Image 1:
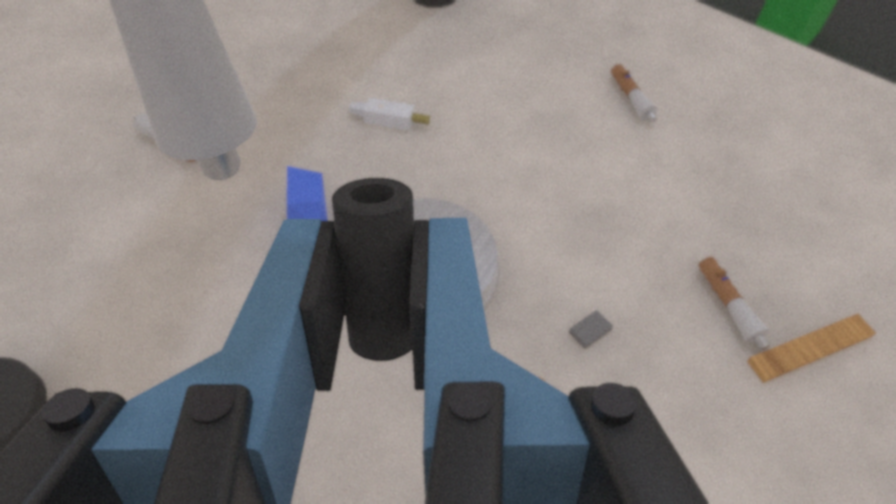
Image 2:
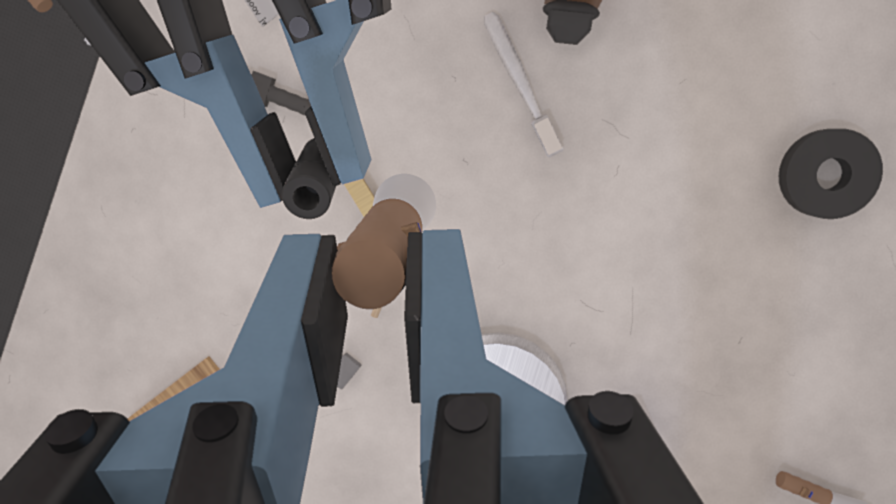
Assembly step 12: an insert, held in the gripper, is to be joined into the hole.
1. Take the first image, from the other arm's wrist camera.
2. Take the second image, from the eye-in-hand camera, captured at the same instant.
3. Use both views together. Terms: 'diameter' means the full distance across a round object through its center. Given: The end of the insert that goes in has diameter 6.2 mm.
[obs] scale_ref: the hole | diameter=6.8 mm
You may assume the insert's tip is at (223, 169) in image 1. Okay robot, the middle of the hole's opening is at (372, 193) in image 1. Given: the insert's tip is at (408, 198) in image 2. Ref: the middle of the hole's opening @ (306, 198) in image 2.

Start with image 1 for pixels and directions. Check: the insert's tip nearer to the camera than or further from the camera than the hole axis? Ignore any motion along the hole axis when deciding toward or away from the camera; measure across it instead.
Further

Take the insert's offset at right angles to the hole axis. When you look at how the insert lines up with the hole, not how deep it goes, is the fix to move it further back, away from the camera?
No

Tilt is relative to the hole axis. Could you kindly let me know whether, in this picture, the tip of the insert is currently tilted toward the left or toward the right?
The tip is tilted toward the right.

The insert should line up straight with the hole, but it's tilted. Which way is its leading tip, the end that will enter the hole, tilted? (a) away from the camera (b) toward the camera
a

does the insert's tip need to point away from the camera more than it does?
no
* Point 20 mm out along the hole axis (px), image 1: (361, 59)
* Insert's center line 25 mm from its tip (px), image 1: (164, 21)
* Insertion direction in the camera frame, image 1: [0.01, 0.85, 0.53]
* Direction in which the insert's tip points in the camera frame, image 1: [0.04, 0.68, 0.74]
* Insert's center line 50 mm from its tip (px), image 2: (381, 249)
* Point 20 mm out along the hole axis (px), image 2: (289, 236)
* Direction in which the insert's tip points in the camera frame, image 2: [0.03, -0.26, 0.97]
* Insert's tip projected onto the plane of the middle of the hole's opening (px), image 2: (408, 197)
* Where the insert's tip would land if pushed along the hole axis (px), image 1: (224, 174)
